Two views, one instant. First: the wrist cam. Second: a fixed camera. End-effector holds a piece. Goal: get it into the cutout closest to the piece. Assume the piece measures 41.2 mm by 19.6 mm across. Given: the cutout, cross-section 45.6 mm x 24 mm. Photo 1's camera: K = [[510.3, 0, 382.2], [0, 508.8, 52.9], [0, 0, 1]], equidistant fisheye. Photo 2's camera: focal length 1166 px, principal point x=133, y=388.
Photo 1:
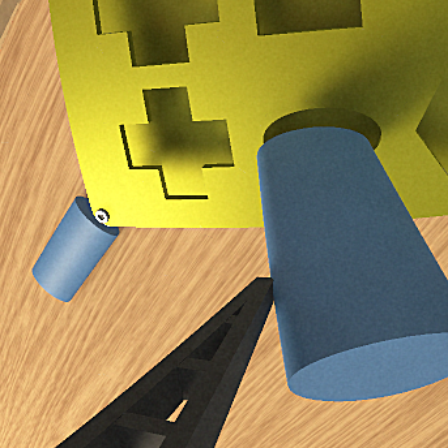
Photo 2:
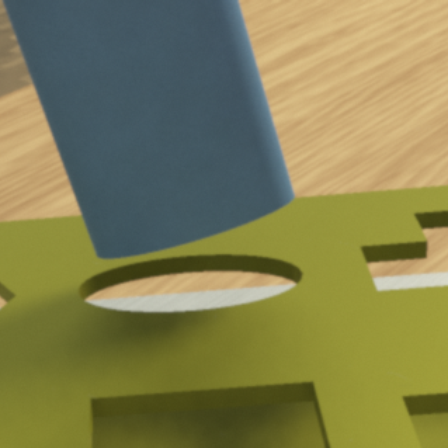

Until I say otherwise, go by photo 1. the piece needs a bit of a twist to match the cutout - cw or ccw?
ccw

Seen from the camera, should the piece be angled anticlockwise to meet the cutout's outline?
Yes

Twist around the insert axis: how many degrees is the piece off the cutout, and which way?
5°, clockwise

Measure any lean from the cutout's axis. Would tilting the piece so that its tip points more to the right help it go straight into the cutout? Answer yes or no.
yes

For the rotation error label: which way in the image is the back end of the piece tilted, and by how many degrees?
Right, 16°

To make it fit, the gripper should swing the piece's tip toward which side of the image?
Right

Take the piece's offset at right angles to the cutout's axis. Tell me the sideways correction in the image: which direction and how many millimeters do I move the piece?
Right, 1.1 mm

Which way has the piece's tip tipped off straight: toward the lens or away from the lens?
Toward the lens, by 2°.

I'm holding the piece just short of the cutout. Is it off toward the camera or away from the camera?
It's off away from the camera.

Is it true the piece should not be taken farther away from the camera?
Yes

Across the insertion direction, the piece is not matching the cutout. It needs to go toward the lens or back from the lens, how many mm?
Toward the lens, 1.4 mm.
